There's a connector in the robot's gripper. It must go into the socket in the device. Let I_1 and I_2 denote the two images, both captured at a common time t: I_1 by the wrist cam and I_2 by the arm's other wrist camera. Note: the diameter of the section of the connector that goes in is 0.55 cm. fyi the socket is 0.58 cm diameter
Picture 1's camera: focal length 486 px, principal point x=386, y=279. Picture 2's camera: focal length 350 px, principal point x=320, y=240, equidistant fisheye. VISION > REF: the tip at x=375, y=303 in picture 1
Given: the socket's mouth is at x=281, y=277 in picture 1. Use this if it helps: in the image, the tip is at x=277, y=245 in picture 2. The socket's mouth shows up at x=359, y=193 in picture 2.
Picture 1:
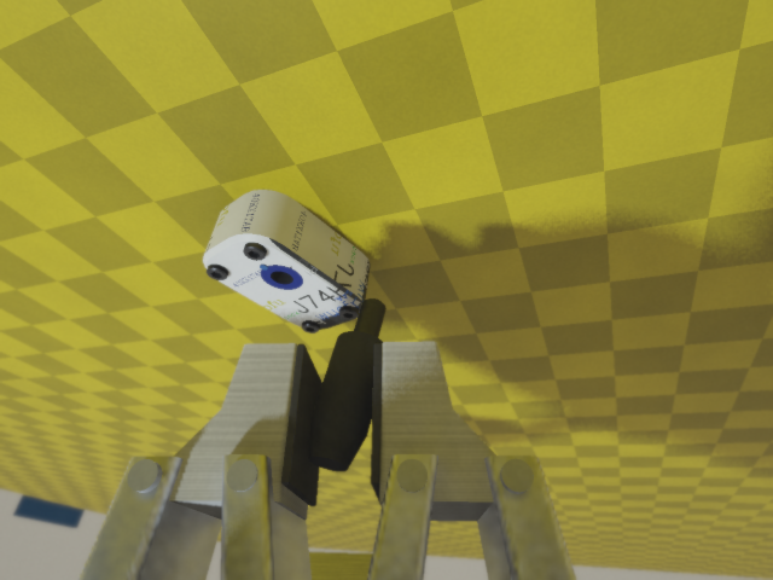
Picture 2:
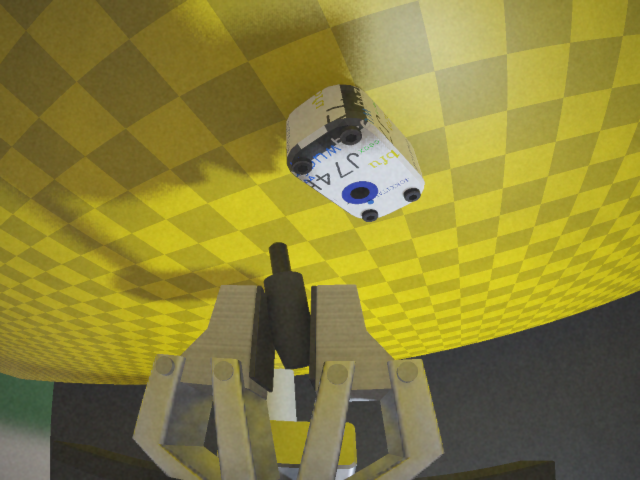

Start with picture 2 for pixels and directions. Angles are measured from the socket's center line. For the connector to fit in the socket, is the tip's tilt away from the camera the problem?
No
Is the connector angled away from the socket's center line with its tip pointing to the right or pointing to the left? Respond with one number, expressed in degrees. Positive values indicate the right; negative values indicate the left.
-7.0
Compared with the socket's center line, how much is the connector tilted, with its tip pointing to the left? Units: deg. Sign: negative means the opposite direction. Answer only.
+7.0
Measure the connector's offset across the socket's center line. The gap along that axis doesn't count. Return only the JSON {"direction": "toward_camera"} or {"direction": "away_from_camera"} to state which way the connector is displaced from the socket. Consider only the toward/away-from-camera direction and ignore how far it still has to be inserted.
{"direction": "away_from_camera"}
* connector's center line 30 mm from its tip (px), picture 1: x=337, y=433
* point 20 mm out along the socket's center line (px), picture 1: x=262, y=349
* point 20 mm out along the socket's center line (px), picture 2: x=370, y=253
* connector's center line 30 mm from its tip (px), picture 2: x=294, y=345
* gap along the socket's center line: 11 mm
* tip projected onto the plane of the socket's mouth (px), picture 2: x=277, y=215
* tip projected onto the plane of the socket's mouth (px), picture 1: x=379, y=265
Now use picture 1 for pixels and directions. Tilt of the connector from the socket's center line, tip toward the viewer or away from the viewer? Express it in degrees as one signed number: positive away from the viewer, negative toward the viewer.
+1.4
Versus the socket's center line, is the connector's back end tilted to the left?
yes
